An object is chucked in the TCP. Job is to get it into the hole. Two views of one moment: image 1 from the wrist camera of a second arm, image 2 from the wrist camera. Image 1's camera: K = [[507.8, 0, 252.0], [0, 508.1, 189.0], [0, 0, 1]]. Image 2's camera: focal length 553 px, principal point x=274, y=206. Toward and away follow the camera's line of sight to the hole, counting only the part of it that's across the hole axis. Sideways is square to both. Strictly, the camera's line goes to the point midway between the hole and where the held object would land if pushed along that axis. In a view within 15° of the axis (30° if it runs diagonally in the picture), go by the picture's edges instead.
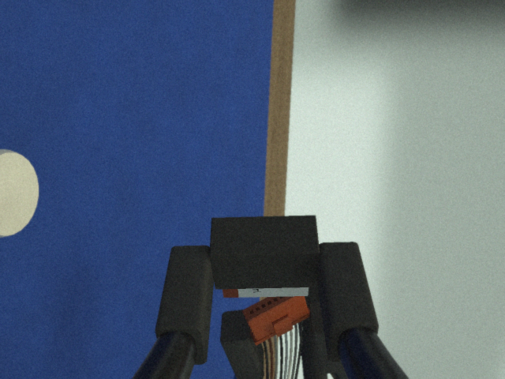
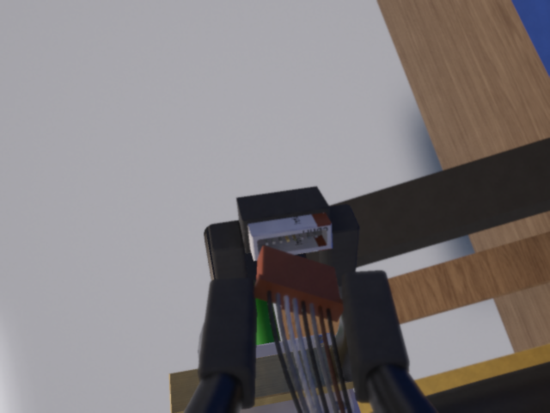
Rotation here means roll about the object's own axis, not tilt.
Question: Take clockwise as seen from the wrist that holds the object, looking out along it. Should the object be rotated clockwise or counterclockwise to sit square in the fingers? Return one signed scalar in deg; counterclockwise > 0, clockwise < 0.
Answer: 24

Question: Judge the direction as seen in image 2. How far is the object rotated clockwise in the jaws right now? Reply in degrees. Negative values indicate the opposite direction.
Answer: 24

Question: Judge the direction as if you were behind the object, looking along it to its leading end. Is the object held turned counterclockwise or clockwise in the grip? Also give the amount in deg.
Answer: Clockwise, 24 degrees
